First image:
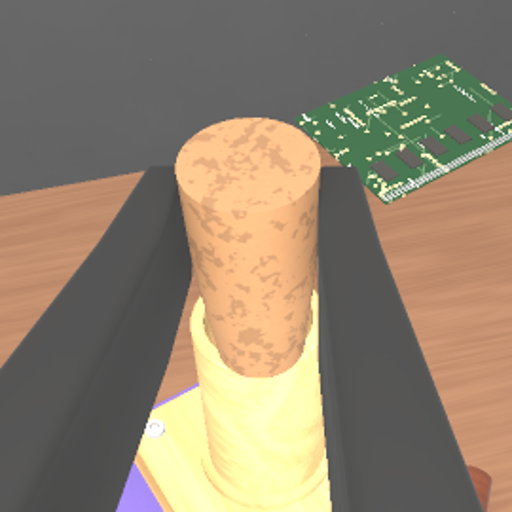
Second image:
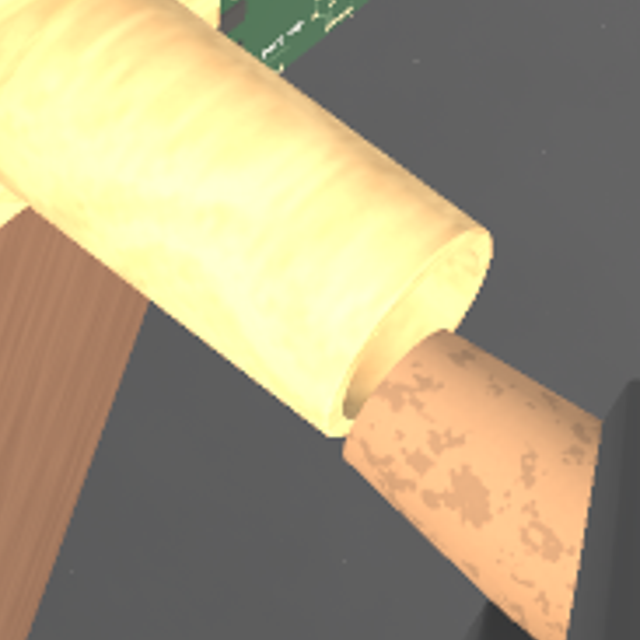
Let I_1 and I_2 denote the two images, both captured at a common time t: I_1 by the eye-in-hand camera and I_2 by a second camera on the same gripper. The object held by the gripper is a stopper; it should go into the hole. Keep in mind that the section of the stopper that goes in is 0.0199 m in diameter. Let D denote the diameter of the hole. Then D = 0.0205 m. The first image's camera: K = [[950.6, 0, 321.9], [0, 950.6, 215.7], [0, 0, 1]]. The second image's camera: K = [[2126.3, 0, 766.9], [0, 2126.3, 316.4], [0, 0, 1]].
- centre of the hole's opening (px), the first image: (258, 317)
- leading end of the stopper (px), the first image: (261, 342)
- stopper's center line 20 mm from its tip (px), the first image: (255, 265)
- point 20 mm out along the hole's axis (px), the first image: (252, 243)
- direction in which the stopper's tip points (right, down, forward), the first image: [0.00, 0.71, 0.70]
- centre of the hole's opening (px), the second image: (412, 335)
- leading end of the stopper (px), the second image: (397, 394)
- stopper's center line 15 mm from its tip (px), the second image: (523, 490)
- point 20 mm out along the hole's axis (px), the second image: (572, 456)
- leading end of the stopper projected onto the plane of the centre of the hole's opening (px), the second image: (360, 365)
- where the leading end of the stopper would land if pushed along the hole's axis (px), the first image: (262, 358)
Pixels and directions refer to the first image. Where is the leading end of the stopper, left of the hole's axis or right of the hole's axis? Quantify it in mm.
right, 0.2 mm
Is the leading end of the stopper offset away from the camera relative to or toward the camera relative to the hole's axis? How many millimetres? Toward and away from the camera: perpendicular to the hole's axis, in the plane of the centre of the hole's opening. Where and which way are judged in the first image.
toward, 9.6 mm
